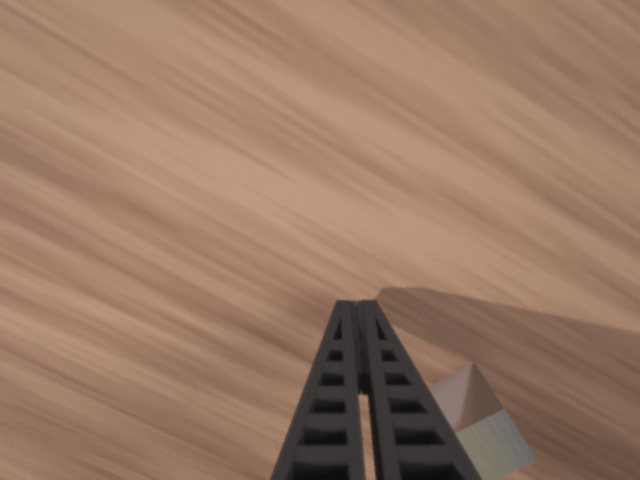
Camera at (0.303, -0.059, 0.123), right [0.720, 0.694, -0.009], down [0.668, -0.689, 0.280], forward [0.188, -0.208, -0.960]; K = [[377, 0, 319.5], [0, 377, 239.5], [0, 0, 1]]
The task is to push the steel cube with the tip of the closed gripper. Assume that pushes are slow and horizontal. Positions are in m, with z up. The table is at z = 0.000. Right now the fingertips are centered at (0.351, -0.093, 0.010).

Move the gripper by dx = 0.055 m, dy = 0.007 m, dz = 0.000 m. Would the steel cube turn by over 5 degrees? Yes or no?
Yes
